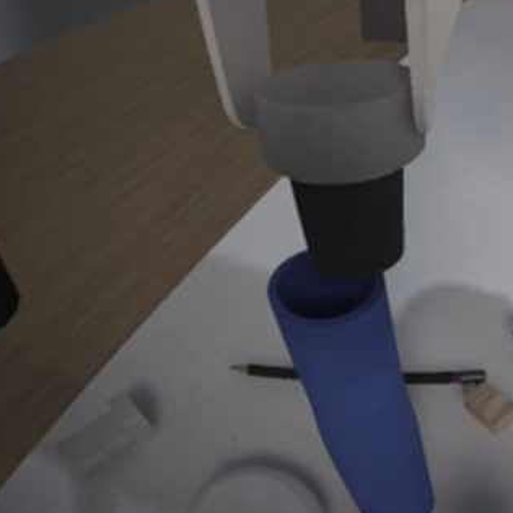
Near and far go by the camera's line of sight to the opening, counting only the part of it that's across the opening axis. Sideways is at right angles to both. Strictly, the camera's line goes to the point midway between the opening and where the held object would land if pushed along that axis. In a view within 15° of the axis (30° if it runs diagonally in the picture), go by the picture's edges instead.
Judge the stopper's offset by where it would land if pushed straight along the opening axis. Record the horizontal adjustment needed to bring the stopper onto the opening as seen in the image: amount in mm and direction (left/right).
9.7 mm left
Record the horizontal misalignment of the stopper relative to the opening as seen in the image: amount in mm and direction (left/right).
9.7 mm right
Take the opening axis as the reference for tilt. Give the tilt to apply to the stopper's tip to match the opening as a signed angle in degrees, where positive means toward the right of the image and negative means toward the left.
+2.1°
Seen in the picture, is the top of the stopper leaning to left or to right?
right
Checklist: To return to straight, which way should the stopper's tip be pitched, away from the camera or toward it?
The tip should be pitched 4.9° away from the camera.
